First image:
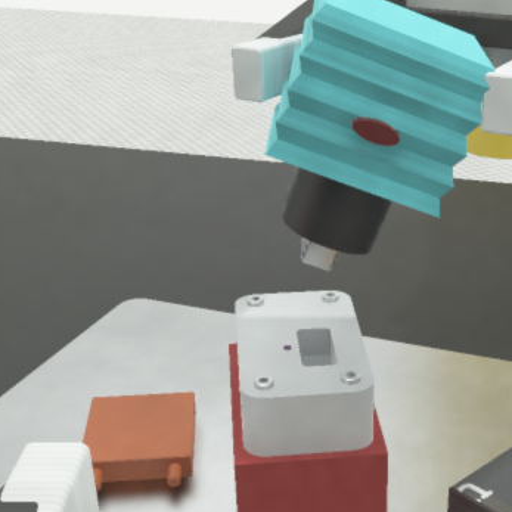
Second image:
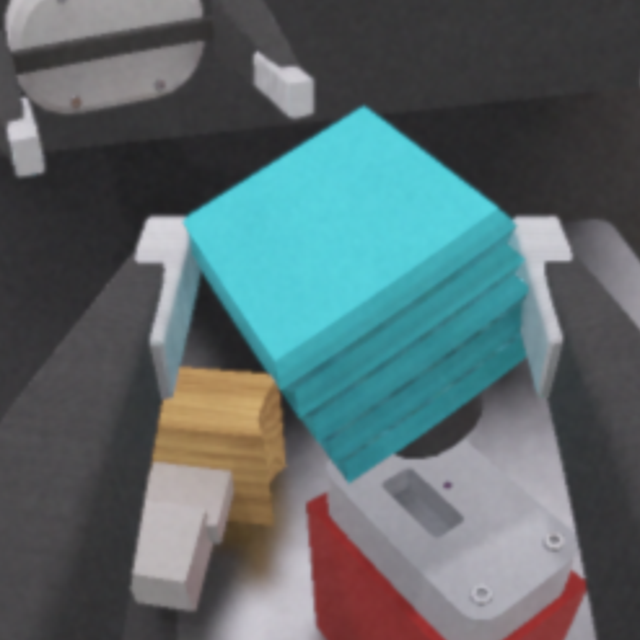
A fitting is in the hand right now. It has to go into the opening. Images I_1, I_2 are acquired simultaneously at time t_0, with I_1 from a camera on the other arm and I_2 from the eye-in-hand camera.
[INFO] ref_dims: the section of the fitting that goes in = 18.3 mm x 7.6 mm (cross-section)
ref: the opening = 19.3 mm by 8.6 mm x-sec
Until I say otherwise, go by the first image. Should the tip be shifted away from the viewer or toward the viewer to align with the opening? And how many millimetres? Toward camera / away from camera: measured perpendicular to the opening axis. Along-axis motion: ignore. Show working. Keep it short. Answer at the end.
The first image: tip at (316, 251), opening at (316, 346)
The second image: tip at (419, 410), opening at (422, 501)
Let g be the gap along the axis, d the offset away from the first image's camera, and s the offset to the right in the first image
s ≈ 0.3 mm
In the first image it looks 21.9 mm out along the axis: 0.88 g + 0.48 d = 21.9
In the second image it looks 17.9 mm out along the axis: 0.6 g - 0.63 d - 0.5 s = 17.9
Solving: g = 26.7 mm, d = -3.3 mm
Final answer: 3.3 mm away
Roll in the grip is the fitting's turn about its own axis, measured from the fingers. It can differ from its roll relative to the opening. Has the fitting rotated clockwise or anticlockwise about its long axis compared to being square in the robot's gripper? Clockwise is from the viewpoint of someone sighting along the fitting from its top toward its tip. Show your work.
Across its tip, its midline runs from (301, 246) to (330, 257)
Square in the fingers, that would run from (303, 244) to (328, 259)
So it's rolled about 30° anticlockwise
Final answer: Anticlockwise
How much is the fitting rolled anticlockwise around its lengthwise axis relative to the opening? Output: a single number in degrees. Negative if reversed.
-7
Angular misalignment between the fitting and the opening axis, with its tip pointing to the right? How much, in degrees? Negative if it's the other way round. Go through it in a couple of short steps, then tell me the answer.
Tip at (316, 251)
50 mm back along its center line: (396, 46)
If it were straight, that would be at (312, 31)
The difference has a component of 84.0 px to the right
At about 4.76 px/mm, that's 84.0 / 4.76 = 17.6 mm
Its top leans asin(17.6 / 50) = 21° that way, so its tip points to the left
Final answer: -21
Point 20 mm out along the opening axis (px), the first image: (315, 272)
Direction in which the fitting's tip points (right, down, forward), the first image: [-0.36, 0.84, 0.41]
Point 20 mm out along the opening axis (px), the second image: (428, 442)
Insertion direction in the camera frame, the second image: [0.02, 0.90, 0.44]
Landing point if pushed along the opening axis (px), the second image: (412, 492)
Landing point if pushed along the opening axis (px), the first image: (317, 352)
